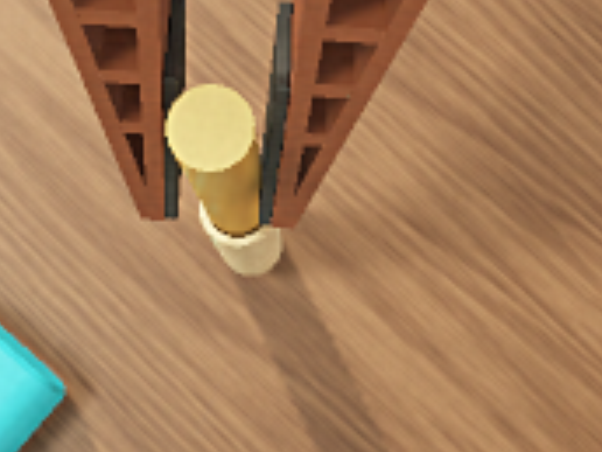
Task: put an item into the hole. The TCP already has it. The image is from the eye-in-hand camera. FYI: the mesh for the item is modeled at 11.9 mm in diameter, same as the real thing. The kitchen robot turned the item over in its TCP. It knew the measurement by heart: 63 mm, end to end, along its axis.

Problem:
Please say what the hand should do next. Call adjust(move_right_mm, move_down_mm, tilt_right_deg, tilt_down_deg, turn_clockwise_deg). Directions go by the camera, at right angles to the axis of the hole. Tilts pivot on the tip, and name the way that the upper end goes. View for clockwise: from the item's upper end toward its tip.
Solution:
adjust(0.0, 0.0, 0, 0, 0)
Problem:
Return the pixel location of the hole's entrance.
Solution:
[237, 207]
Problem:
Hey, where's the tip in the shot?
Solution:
[236, 202]
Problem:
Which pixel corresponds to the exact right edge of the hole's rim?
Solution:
[268, 207]
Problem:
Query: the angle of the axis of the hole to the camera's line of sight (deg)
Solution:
9 deg
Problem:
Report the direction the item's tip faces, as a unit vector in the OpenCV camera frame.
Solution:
[0.05, 0.14, 0.99]
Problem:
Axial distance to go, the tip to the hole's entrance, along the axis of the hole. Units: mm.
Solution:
Can't tell exactly when looking along the axis: probably 2 to 26 mm. A look from the side would settle it.
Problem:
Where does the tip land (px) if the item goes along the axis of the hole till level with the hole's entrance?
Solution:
[237, 207]
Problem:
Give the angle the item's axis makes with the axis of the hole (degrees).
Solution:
0 deg
